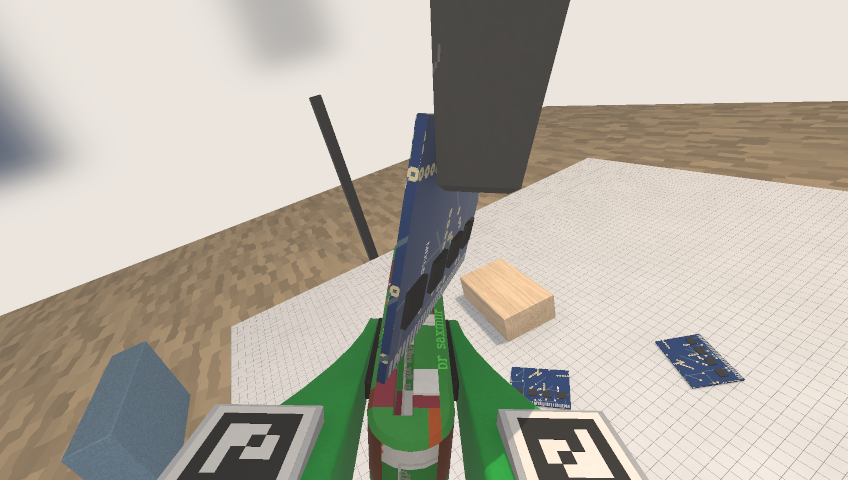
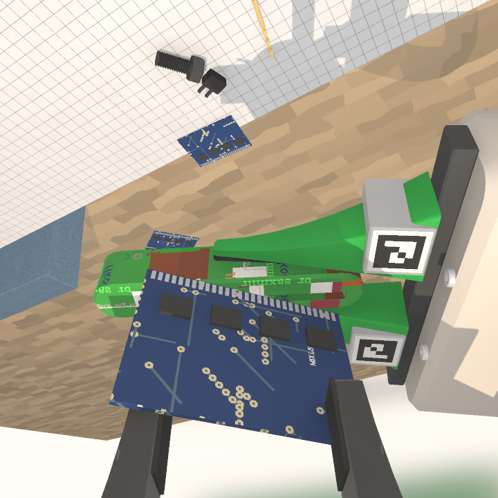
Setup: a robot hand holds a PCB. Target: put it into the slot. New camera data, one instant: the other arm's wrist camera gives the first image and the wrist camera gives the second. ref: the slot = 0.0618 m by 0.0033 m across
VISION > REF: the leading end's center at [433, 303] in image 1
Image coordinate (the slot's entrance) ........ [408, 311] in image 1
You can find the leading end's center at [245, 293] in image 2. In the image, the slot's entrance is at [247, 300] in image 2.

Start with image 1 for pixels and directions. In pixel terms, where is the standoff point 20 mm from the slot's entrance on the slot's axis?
[410, 240]
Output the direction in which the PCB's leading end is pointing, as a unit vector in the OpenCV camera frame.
[-0.17, 0.91, 0.38]
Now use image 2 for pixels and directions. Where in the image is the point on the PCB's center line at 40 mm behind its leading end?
[245, 405]
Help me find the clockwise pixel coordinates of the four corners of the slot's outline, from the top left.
[148, 301], [345, 292], [344, 299], [151, 308]
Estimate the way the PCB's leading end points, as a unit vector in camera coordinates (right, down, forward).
[0.00, -0.58, 0.82]
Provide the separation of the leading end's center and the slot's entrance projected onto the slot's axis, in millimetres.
2.6 mm
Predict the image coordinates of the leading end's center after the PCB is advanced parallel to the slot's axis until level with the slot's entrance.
[245, 287]
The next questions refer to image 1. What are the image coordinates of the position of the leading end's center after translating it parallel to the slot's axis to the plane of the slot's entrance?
[432, 312]
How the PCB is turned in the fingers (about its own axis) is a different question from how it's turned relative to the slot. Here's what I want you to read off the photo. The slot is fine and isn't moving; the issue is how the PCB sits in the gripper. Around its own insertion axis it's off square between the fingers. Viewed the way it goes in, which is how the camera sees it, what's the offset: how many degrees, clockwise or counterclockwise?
18 degrees clockwise
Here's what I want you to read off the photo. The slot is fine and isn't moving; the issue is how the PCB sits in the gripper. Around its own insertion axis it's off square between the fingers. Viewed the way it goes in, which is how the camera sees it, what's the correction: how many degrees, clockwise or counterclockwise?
18 degrees counterclockwise
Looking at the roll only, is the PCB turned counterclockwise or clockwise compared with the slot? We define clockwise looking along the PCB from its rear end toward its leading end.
Clockwise
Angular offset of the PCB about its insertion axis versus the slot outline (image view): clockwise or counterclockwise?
clockwise
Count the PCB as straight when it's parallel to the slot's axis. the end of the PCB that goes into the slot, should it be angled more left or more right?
right
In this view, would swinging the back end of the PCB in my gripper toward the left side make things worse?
No
